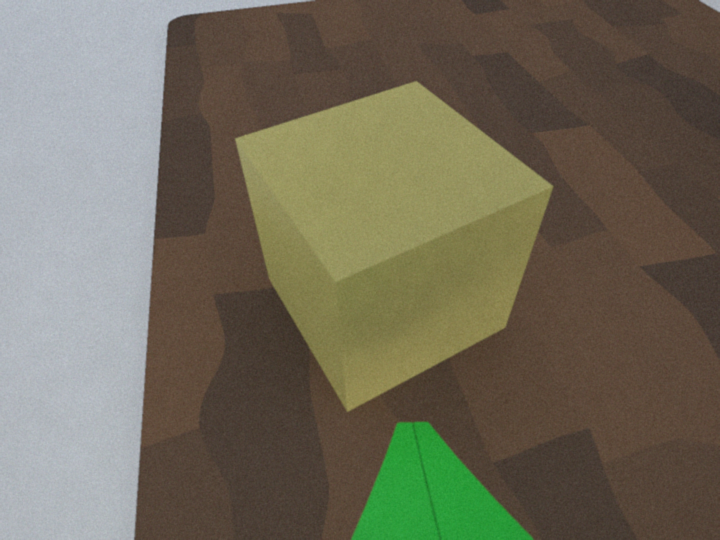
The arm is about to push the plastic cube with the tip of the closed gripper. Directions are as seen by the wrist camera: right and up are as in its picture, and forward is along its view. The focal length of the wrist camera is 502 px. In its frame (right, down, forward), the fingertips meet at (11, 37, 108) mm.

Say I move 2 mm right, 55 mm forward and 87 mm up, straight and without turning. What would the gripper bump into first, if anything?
The plastic cube

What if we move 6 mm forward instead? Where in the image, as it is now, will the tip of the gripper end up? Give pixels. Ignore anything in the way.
(409, 431)

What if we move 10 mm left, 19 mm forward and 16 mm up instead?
(366, 349)

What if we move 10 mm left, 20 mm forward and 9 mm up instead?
(365, 379)

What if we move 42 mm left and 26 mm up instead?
(215, 317)

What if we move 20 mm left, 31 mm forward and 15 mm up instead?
(329, 348)
